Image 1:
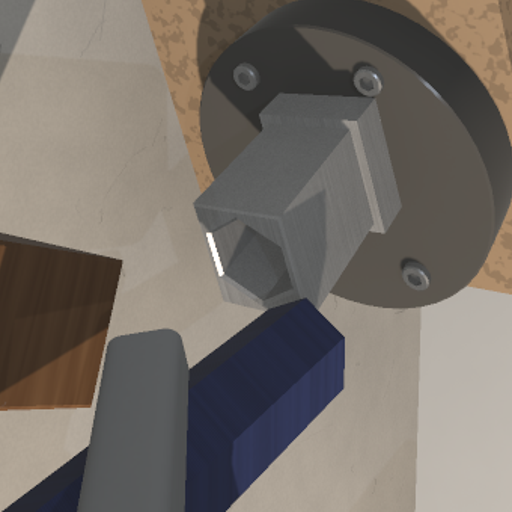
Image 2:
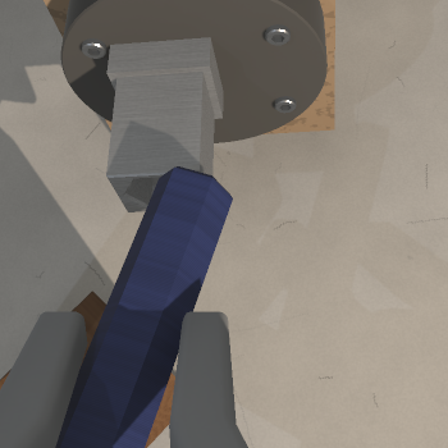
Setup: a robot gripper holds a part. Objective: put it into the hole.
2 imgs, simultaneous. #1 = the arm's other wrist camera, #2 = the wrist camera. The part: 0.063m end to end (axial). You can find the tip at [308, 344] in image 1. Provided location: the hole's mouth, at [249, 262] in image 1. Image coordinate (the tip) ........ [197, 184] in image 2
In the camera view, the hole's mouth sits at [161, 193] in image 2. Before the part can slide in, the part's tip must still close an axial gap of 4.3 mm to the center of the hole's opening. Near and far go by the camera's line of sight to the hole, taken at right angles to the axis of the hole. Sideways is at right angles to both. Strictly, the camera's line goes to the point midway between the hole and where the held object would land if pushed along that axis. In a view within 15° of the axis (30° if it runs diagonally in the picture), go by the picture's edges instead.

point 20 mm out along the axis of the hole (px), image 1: [184, 345]
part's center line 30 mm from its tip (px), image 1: [198, 442]
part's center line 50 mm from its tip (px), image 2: [109, 411]
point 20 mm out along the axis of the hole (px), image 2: [156, 272]
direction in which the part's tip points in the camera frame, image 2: [0.30, -0.85, 0.44]
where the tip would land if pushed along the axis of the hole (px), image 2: [198, 167]
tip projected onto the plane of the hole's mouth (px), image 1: [319, 326]
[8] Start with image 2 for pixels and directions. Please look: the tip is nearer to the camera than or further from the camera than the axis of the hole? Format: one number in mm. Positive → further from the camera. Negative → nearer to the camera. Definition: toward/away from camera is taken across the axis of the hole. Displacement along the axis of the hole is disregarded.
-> -14
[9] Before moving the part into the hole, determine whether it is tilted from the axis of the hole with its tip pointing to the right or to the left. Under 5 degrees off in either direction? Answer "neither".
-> right
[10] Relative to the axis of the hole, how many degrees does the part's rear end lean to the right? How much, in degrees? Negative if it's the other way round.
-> -17.2
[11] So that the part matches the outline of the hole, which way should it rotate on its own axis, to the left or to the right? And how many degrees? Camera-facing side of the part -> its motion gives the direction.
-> left, 6.3 degrees
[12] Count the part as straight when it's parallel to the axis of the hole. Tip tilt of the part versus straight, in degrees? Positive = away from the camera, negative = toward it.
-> -3.9°
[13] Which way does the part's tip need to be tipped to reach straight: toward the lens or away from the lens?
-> Away from the lens, by 3.9°.
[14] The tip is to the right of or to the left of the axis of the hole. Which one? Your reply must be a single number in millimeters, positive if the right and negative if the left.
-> 8
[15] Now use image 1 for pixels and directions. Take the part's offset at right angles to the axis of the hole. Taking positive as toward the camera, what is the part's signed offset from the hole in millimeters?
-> -1 mm
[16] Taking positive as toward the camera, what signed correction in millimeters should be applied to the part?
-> +1 mm
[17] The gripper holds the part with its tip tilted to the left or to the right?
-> The tip is tilted to the right.
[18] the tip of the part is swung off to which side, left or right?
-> right
